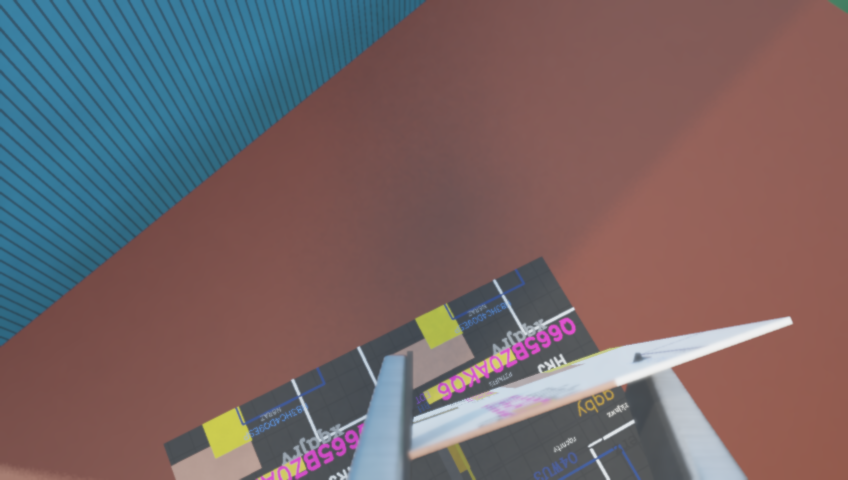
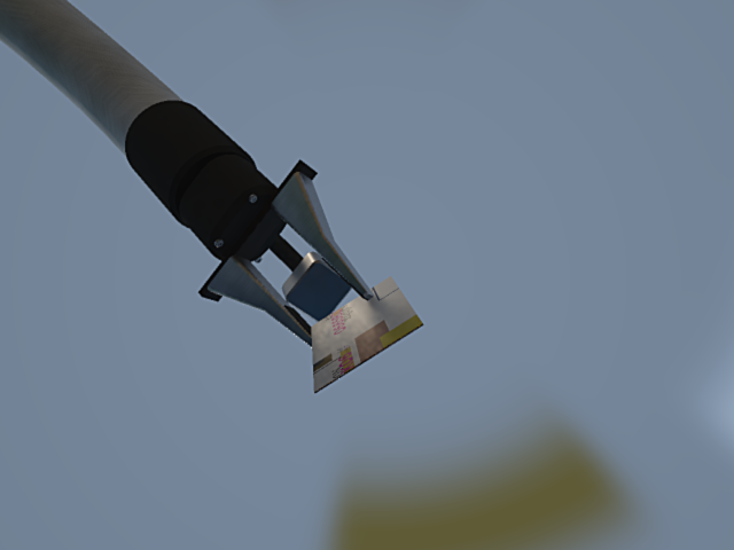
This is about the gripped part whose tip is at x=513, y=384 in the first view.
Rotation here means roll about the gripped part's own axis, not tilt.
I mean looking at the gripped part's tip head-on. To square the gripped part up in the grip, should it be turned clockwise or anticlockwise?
Anticlockwise
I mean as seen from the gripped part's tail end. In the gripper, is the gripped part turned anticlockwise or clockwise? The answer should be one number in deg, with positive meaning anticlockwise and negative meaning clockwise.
+19
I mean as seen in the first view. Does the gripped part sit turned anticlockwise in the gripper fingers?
Yes
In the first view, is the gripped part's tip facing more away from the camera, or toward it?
Away
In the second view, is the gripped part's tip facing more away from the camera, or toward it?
Toward
